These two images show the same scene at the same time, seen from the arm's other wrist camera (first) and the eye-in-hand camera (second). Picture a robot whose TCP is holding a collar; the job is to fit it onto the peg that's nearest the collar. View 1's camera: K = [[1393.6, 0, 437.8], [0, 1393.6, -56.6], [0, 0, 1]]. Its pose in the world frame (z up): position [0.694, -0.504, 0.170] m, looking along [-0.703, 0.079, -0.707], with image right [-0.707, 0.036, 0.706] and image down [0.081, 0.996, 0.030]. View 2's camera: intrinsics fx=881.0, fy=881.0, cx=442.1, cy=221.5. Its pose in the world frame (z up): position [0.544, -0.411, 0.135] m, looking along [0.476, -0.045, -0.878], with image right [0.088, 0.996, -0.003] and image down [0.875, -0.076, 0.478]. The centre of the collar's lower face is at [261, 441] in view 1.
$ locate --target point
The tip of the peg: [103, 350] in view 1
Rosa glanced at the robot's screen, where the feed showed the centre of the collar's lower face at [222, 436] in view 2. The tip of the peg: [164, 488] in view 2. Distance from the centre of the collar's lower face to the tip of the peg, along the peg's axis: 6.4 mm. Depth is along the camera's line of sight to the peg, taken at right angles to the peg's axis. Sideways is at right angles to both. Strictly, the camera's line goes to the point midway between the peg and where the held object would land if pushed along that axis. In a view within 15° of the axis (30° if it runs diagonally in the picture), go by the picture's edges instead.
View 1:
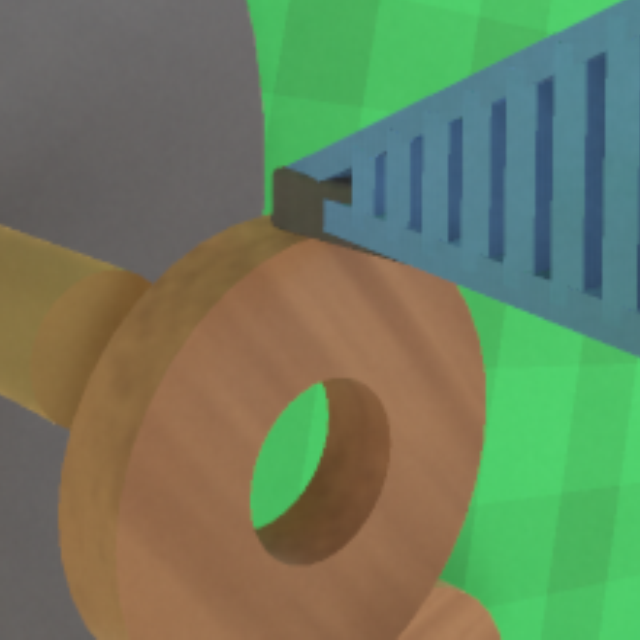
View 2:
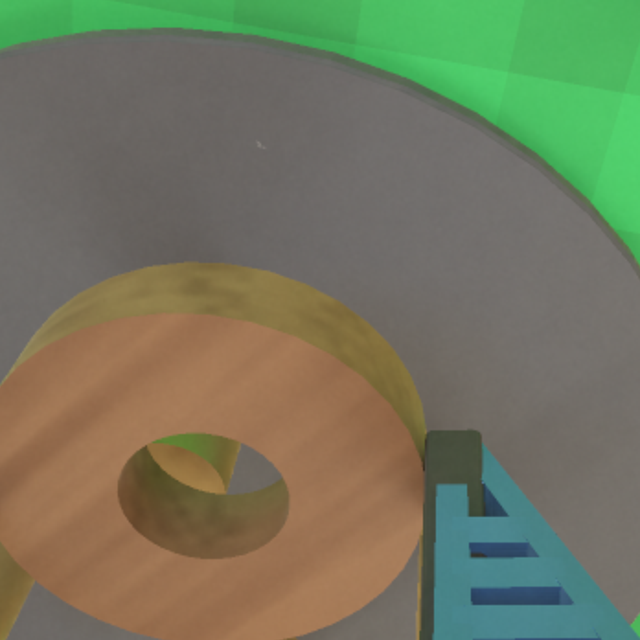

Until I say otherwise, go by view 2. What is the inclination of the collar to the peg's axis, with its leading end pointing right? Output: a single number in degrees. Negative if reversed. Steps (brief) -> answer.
Leading end at [222, 436]
10 mm back along its center line: [203, 501]
If it were straight, that would be at [201, 502]
The difference has a component of 1.5 px right
At about 9.68 px/mm, that's 1.5 / 9.68 = 0.2 mm
Its rear end leans asin(0.2 / 10) = 1° that way, so its leading end points left
Final answer: -1
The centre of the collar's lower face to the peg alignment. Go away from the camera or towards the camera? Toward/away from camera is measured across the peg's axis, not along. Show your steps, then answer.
View 2: leading end at [222, 436], peg at [164, 488]
View 1: leading end at [261, 441], peg at [103, 350]
Let g be the gap along the axis, d the offset away from view 2's camera, and s the offset to the right in view 2
s ≈ 4.5 mm
In view 2 it looks -7.2 mm out along the axis: 0.74 g + 0.67 d - 0.02 s = -7.2
In view 1 it looks 18.4 mm out along the axis: 0.58 g - 0.8 d + 0.12 s = 18.4
Solving: g = 6.4 mm, d = -17.7 mm
Final answer: Away
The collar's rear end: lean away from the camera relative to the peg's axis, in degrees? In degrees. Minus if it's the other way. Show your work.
Leading end at [222, 436]
10 mm back along its center line: [203, 501]
If it were straight, that would be at [201, 502]
The difference has a component of 1.4 px towards the camera
At about 6.86 px/mm, that's 1.4 / 6.86 = 0.2 mm
Its rear end leans asin(0.2 / 10) = 1° that way, so its leading end points away from the camera
Final answer: -1
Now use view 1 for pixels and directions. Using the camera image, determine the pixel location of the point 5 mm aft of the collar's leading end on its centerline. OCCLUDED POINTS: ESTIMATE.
[293, 456]
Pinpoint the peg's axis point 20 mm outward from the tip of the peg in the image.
[226, 404]
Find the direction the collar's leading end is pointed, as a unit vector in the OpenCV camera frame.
[-0.72, -0.05, 0.70]
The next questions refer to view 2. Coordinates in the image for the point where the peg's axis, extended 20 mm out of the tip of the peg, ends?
[113, 625]
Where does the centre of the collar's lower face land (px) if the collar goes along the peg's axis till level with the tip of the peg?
[234, 399]
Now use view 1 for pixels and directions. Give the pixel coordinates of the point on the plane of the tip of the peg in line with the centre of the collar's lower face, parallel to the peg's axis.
[224, 423]
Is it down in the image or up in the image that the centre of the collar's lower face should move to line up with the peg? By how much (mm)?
Up, 1.7 mm
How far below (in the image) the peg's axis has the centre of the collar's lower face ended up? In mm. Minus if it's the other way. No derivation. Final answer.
1.7
